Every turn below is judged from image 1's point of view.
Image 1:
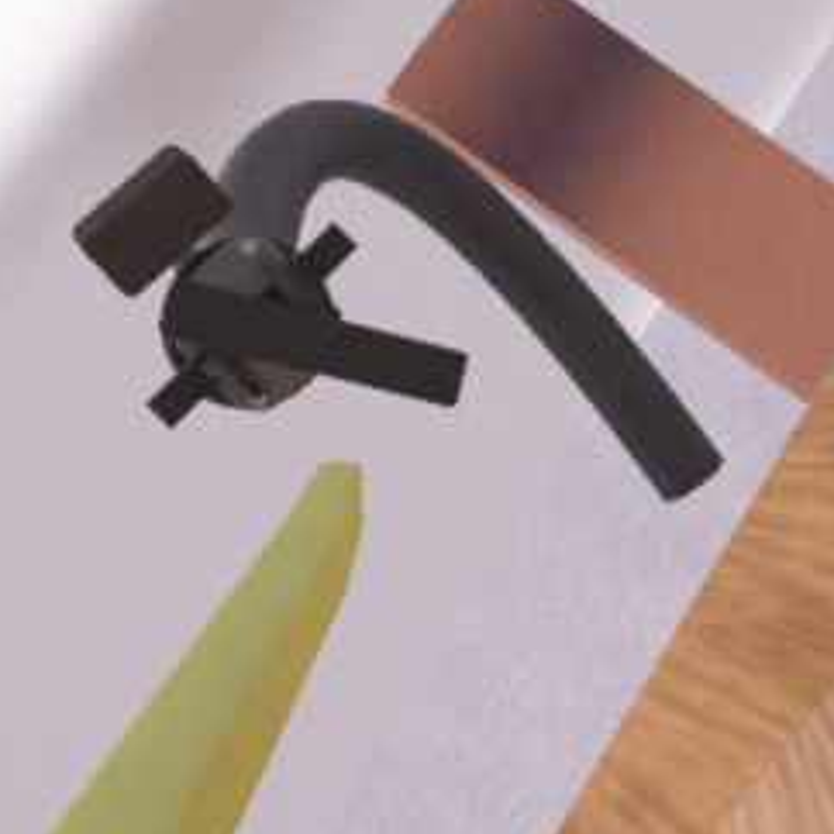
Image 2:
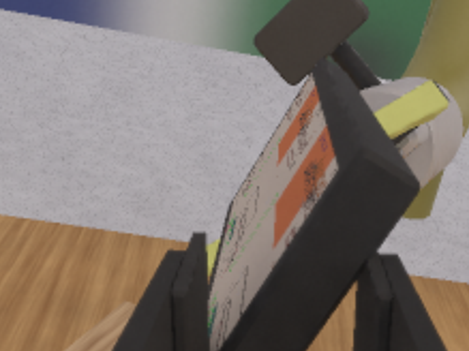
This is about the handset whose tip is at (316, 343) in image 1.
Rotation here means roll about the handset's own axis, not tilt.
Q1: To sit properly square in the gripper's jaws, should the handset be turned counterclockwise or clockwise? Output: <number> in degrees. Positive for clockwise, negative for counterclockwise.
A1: 31
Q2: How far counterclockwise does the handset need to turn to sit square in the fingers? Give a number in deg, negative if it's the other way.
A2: -31
